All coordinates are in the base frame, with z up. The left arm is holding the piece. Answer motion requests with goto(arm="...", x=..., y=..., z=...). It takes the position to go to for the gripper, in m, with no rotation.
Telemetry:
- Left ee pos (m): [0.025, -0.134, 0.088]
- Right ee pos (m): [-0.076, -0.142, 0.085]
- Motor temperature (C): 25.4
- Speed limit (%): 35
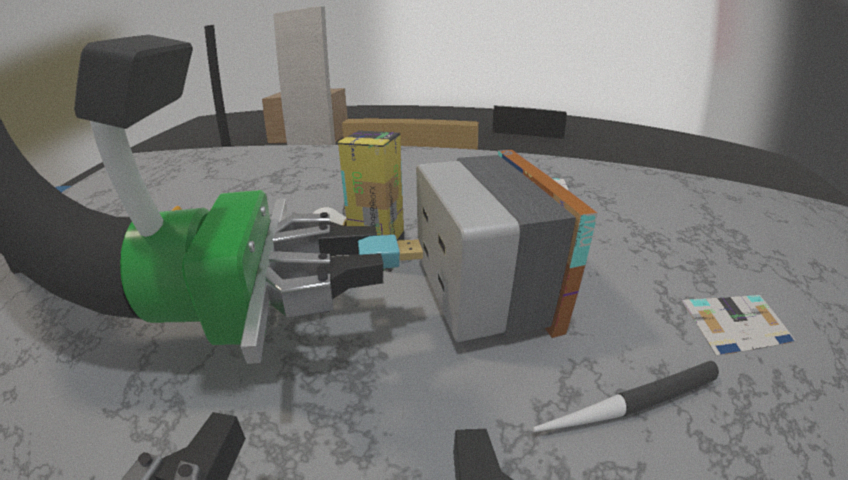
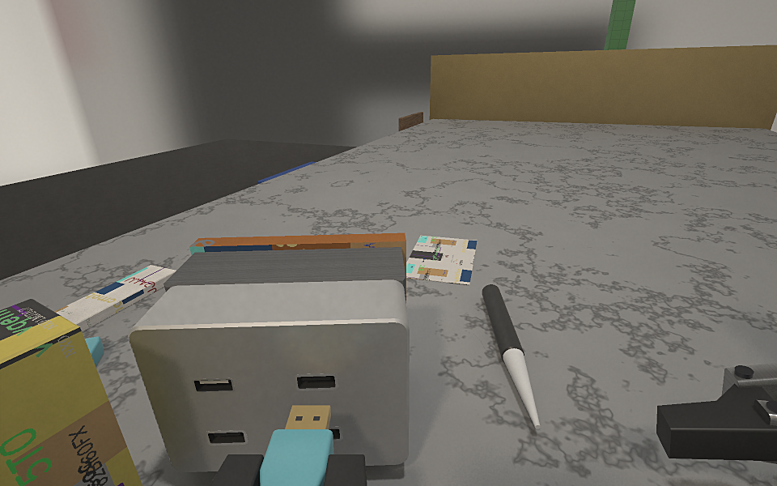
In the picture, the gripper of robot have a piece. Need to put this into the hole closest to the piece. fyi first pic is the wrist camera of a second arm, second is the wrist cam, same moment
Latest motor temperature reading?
25.4 C
